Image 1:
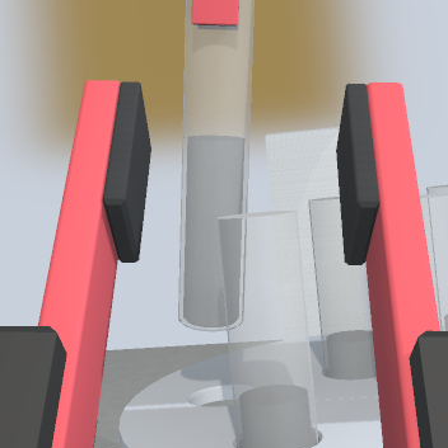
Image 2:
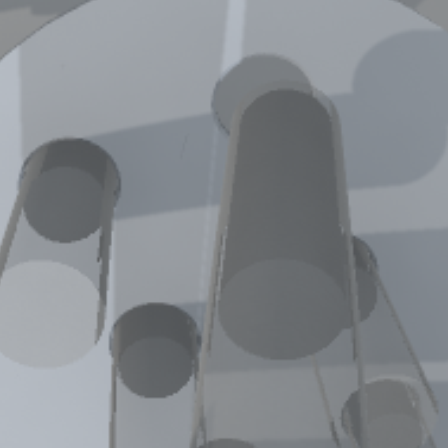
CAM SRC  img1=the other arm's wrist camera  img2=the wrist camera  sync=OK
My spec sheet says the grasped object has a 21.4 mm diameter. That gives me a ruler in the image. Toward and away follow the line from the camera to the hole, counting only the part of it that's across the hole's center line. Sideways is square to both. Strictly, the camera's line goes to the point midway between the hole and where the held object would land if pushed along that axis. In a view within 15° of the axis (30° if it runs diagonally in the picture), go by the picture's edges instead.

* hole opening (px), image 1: (223, 395)
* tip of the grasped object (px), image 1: (210, 321)

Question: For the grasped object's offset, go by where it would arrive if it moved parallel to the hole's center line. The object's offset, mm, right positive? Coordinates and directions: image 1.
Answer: -2 mm

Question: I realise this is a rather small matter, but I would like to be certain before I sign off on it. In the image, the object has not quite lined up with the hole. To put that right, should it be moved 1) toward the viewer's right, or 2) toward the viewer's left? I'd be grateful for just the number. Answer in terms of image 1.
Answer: 1
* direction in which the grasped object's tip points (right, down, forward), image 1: [-0.03, 0.99, 0.10]
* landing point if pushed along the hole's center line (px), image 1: (217, 394)
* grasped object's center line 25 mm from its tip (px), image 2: (284, 188)
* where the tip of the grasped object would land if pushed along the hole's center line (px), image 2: (271, 94)

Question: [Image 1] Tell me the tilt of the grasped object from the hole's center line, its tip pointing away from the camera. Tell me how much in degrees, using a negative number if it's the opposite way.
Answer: 9

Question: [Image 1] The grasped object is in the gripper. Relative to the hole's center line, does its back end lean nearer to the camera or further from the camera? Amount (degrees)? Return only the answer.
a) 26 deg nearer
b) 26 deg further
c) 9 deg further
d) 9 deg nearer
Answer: d
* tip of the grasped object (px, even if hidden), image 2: (286, 127)
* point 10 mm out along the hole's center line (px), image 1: (220, 364)
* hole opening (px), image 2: (265, 103)

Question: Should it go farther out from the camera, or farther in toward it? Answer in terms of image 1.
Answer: Farther in toward the camera, 2 mm.

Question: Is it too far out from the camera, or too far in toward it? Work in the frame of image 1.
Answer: Too far out from the camera, 2 mm.
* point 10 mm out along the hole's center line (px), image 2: (270, 116)
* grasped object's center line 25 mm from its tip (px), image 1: (213, 246)
